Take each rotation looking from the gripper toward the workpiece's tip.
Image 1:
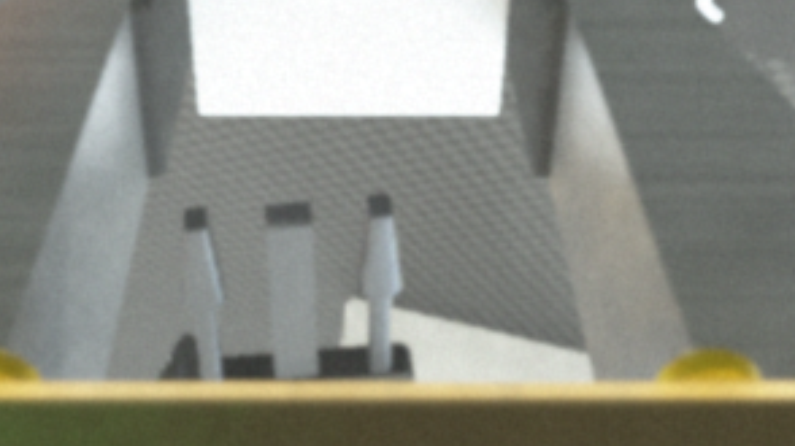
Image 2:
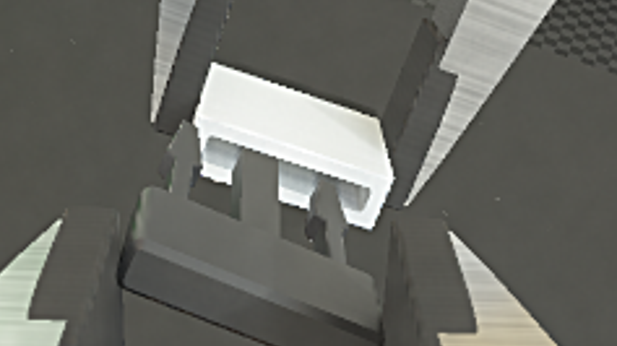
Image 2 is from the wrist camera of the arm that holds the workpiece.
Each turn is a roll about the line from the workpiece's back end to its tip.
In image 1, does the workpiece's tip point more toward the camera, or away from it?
Toward

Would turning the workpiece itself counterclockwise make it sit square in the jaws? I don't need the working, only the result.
Yes

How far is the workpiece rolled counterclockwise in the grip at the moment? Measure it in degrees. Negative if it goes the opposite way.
-23
